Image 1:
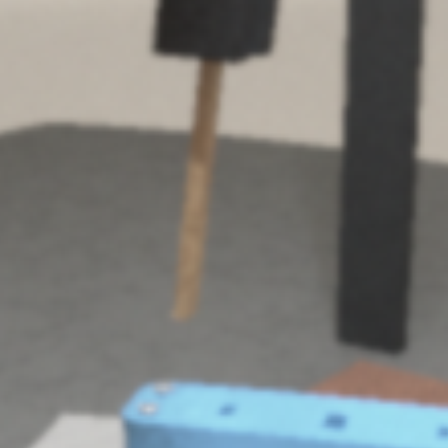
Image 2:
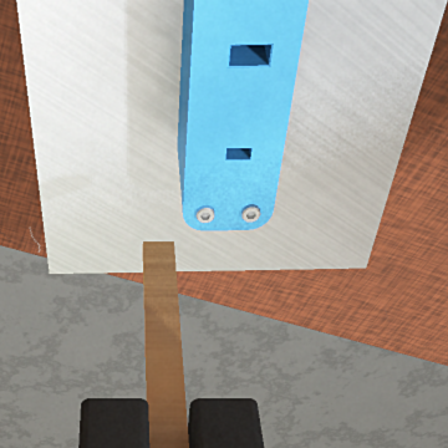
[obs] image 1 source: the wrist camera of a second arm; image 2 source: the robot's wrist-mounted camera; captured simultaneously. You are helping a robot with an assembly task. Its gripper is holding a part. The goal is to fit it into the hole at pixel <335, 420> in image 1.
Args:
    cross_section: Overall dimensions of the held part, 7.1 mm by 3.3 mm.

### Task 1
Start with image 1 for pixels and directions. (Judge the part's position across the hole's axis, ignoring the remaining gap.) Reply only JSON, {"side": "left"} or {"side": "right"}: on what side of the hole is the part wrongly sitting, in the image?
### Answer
{"side": "left"}

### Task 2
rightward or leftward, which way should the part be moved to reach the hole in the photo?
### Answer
rightward

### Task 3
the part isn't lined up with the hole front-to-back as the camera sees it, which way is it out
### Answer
back, away from the camera

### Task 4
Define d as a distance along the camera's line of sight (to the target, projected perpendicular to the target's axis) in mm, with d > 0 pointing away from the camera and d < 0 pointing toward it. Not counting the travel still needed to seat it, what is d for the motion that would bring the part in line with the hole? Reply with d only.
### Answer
-26

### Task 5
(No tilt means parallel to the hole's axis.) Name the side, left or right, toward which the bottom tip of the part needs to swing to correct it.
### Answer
right
